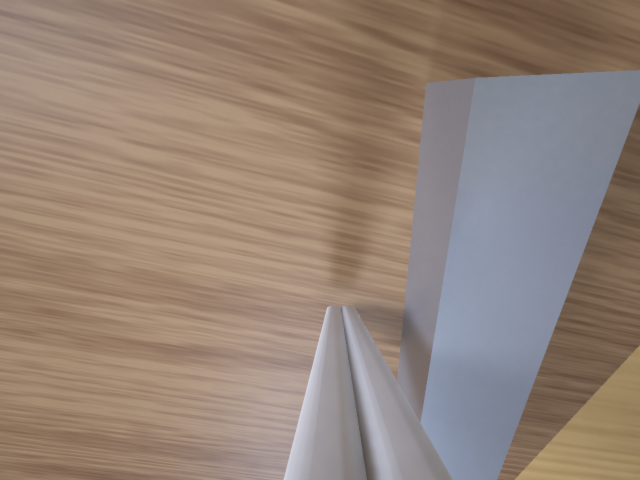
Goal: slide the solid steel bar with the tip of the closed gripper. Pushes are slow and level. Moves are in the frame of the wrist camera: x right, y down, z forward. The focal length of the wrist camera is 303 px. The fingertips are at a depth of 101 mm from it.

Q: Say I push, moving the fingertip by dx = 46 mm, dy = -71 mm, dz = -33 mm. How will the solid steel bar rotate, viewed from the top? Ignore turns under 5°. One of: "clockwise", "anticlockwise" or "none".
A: clockwise

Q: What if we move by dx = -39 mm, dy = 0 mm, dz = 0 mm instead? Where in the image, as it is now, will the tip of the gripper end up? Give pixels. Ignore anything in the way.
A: [223, 313]
